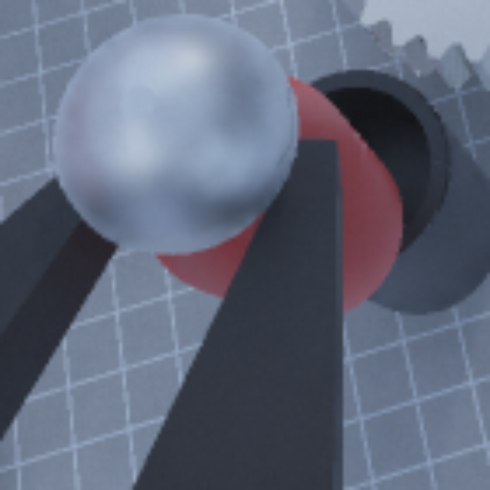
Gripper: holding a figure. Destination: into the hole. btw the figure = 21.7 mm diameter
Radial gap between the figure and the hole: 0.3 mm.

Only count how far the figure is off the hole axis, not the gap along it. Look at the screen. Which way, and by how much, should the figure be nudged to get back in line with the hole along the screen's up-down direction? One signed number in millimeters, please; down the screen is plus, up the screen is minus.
-9.1 mm
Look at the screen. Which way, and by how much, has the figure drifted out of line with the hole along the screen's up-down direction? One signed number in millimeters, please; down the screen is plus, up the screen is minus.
+9.1 mm
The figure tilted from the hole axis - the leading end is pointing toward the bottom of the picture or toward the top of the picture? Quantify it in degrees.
0°
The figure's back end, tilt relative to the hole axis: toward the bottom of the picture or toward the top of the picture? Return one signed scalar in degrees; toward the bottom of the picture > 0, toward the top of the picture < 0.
0
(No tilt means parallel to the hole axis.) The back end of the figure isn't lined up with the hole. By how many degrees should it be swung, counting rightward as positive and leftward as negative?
-4°
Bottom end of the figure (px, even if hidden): [314, 227]
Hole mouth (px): [348, 169]
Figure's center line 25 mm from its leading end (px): [261, 189]
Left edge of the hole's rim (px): [266, 171]
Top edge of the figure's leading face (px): [322, 141]
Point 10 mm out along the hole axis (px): [328, 153]
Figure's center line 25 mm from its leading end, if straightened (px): [247, 188]
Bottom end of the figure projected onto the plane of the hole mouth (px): [338, 240]
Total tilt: 4°
